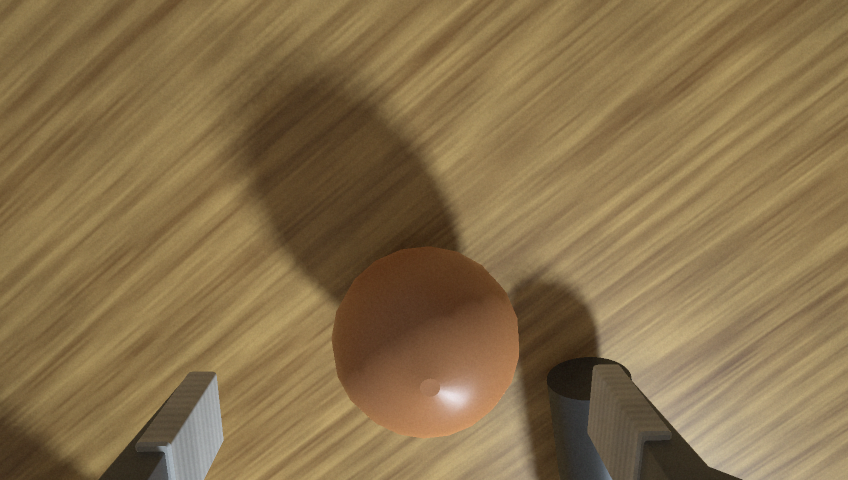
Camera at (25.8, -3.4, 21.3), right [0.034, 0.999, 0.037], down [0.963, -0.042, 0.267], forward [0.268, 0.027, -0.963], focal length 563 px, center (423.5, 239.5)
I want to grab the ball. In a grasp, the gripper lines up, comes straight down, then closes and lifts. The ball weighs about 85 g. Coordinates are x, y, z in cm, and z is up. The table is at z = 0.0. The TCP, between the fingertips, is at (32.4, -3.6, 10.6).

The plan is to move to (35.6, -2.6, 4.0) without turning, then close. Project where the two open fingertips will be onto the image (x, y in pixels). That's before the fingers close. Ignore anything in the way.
(322, 381) and (552, 377)

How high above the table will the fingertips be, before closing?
4.0 cm

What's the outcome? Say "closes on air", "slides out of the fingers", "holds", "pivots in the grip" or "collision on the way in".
holds

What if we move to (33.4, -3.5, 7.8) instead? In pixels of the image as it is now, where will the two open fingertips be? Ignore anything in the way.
(261, 381) and (557, 376)
